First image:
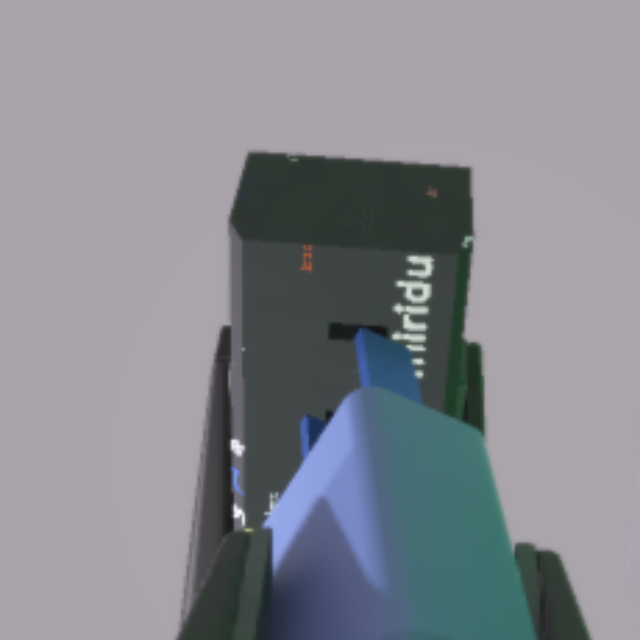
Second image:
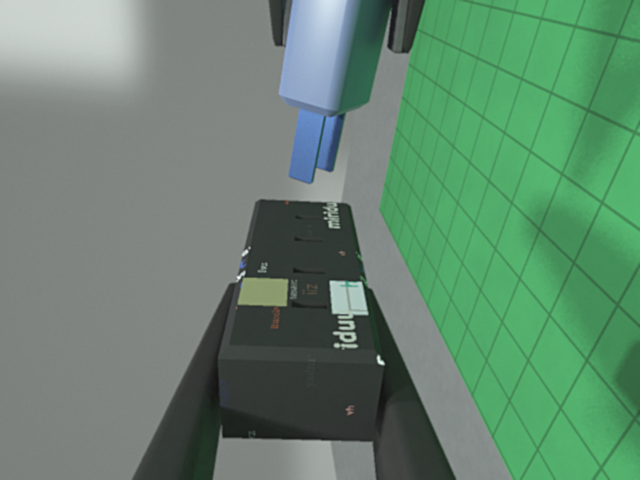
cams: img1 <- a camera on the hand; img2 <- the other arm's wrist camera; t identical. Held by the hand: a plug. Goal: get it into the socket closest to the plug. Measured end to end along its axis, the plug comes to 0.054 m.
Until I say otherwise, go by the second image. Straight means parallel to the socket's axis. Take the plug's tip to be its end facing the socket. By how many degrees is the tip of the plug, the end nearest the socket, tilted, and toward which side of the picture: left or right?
7° to the left

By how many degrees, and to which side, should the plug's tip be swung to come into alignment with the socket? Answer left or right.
7 degrees, right

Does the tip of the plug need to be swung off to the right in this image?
Yes.

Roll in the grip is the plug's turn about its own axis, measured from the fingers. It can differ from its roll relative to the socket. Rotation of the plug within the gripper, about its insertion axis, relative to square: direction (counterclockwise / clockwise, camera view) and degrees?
clockwise, 27°

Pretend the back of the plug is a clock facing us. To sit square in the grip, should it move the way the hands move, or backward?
It should move backward, 27°.

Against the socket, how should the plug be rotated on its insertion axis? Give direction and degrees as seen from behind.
Anticlockwise 27°

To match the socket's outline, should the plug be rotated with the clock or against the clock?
against

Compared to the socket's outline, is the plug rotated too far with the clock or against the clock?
with

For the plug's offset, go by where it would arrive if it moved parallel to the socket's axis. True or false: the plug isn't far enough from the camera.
False
